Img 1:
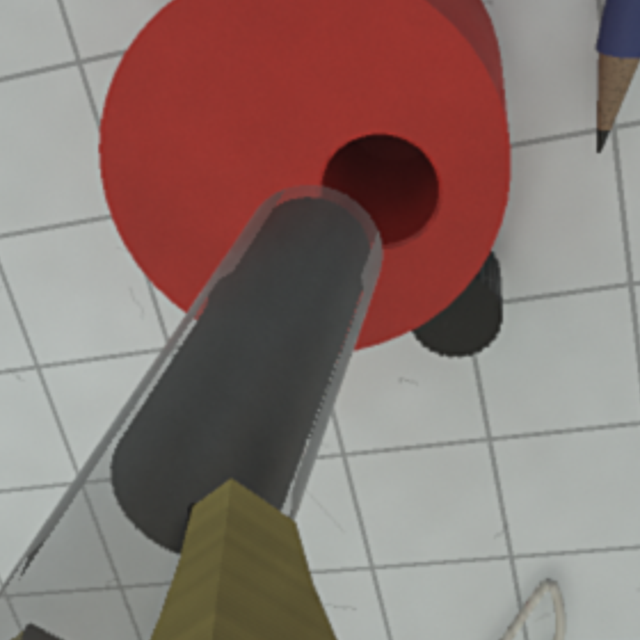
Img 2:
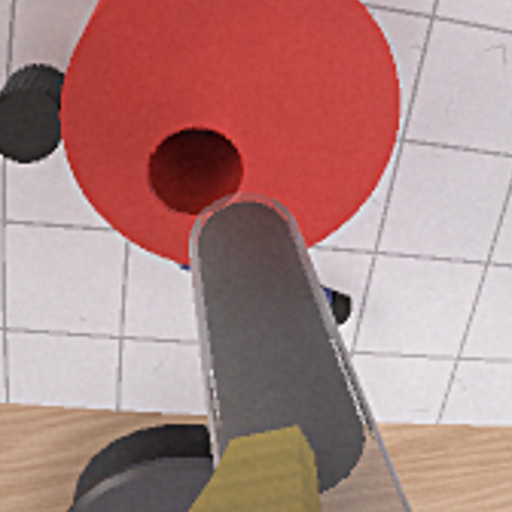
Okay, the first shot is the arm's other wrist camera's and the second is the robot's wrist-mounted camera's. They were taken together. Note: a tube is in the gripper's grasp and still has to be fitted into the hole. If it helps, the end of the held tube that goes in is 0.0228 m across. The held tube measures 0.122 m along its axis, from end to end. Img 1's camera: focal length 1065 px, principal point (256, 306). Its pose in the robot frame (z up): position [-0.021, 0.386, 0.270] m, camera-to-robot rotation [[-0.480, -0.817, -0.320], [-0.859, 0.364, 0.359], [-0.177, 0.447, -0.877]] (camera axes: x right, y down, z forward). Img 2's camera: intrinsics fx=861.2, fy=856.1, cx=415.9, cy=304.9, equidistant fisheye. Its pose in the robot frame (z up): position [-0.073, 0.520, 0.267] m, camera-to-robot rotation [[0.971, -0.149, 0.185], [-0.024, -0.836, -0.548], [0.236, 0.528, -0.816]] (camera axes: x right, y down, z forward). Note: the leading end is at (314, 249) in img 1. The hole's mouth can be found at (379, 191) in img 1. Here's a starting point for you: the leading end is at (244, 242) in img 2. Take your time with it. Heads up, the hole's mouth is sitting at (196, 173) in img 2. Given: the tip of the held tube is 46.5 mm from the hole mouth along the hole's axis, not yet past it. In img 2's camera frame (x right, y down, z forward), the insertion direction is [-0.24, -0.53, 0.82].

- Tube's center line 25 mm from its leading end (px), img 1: (280, 316)
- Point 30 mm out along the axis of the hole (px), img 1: (366, 251)
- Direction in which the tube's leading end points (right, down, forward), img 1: [0.24, -0.43, 0.87]
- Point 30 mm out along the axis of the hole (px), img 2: (198, 226)
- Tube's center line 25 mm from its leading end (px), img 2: (258, 300)
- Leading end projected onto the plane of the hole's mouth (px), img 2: (233, 156)
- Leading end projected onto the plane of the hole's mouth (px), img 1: (343, 156)

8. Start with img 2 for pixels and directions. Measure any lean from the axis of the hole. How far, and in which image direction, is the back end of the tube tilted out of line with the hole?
2° to the right

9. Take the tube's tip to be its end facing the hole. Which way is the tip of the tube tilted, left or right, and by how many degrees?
Left, 2 degrees

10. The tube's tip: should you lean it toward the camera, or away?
toward

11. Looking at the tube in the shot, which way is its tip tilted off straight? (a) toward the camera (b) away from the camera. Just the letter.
b

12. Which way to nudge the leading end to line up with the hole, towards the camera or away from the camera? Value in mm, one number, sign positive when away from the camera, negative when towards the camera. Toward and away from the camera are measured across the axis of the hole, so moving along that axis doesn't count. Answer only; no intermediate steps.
4

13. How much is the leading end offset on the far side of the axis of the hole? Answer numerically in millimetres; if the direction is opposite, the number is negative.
-4
